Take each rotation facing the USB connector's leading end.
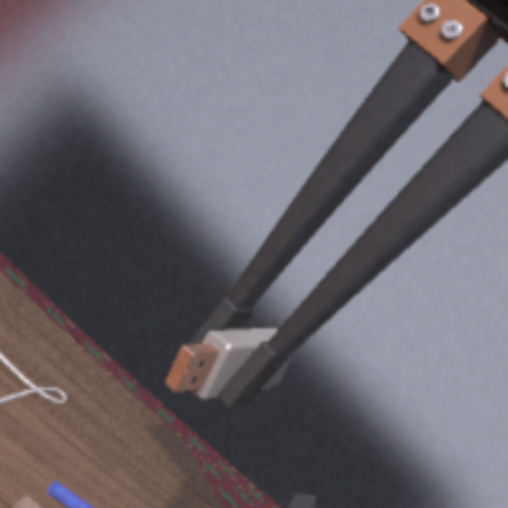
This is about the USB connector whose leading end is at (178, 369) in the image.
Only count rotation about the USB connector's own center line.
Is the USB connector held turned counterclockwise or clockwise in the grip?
Counterclockwise
